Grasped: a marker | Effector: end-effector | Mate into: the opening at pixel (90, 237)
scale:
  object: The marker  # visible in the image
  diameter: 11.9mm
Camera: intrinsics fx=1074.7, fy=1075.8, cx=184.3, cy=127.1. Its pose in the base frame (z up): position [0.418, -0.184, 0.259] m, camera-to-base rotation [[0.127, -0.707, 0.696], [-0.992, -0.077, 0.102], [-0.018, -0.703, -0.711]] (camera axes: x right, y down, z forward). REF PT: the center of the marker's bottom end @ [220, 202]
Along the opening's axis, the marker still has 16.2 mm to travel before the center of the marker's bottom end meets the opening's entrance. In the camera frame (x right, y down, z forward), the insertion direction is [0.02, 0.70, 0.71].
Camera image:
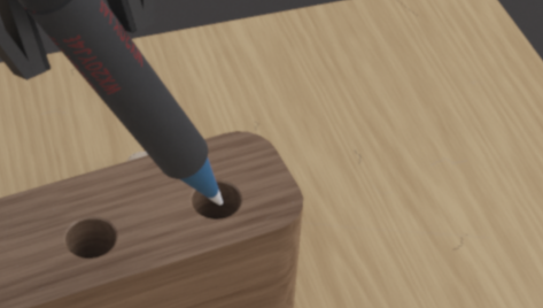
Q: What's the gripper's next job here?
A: Tilt the marker's rear end 20.4° right and 13.1° to the far side, pivoting on its lower end. Shift the marker 33 mm left and 5 mm to the far side. Then slide it straight in.
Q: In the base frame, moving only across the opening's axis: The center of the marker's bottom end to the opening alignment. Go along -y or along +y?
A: +y
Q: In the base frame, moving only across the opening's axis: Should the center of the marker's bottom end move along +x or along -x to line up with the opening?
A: -x
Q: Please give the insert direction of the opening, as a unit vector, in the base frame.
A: [0.00, 0.00, -1.00]
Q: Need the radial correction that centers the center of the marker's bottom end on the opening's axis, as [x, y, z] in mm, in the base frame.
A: [-1.4, 33.0, 0.0]
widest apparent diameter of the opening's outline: 51 px
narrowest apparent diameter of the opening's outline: 39 px
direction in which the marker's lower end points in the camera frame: [0.35, 0.47, 0.81]
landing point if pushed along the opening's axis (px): [220, 244]
